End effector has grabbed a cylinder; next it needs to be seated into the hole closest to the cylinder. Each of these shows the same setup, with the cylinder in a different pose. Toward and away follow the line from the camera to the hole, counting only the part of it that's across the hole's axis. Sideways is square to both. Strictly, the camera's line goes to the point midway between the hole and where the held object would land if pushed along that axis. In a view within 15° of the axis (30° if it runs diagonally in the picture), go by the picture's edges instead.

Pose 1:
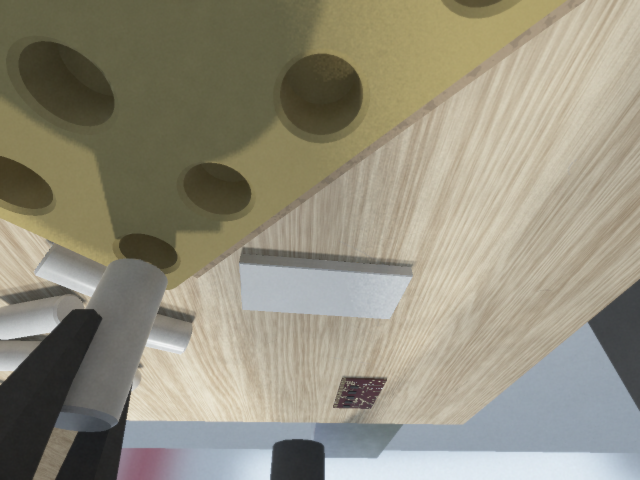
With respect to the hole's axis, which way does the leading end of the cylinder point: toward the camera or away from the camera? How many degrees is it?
0°

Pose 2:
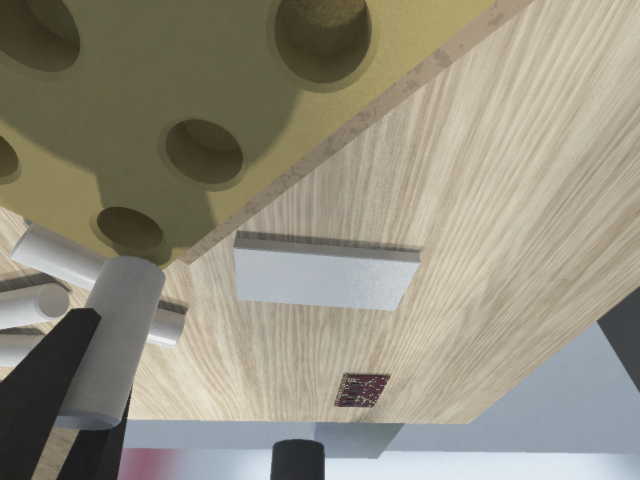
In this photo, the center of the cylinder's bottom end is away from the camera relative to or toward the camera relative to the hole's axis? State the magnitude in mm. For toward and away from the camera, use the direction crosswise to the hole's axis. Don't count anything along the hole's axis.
Away, 11.4 mm
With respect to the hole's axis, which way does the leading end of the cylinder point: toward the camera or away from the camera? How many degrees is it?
Toward, 3°

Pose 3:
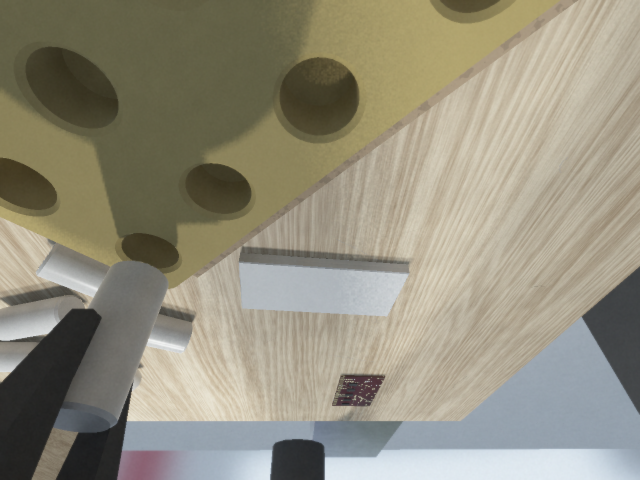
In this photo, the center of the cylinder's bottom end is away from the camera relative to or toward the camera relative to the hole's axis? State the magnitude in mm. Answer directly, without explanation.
Toward, 0.1 mm
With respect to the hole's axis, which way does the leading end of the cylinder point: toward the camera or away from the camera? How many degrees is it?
Away, 3°
